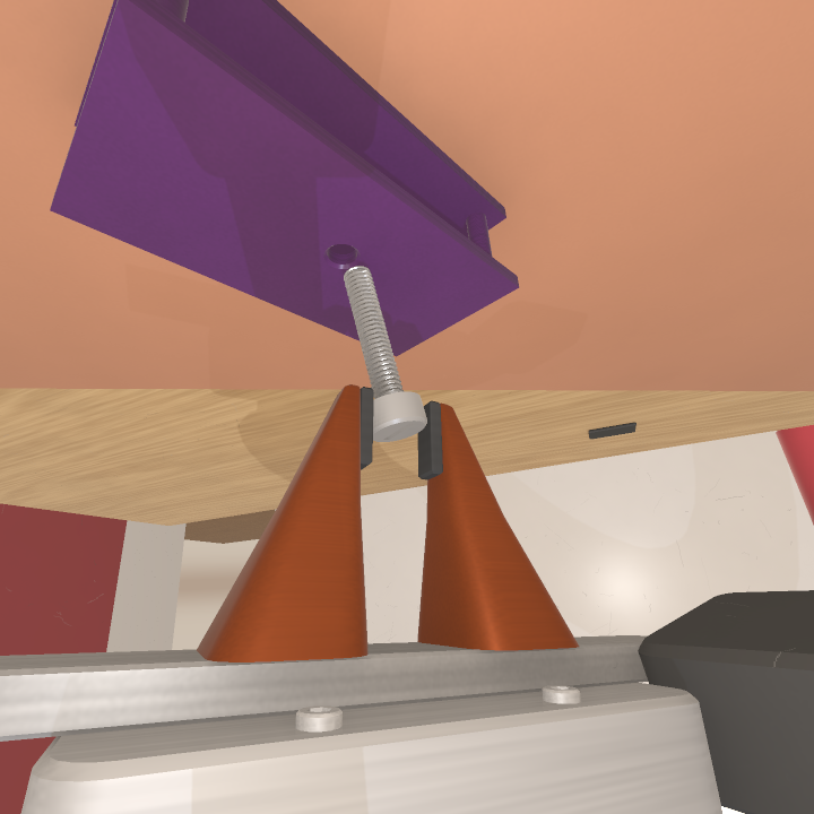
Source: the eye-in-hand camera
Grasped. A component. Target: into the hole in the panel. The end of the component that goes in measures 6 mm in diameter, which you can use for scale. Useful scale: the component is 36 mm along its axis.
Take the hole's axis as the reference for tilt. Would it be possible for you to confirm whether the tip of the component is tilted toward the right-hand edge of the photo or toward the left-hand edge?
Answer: It is tilted toward the left-hand edge.
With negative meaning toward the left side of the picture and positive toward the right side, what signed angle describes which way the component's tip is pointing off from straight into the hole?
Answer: -11°
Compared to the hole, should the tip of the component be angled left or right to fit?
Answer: Right.
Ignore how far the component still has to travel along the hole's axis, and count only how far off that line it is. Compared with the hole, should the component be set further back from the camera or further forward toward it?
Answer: Further forward
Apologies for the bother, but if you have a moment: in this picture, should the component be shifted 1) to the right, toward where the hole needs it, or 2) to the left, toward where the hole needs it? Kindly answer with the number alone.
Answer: 2
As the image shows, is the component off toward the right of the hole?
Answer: Yes
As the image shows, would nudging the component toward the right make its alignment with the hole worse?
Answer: Yes
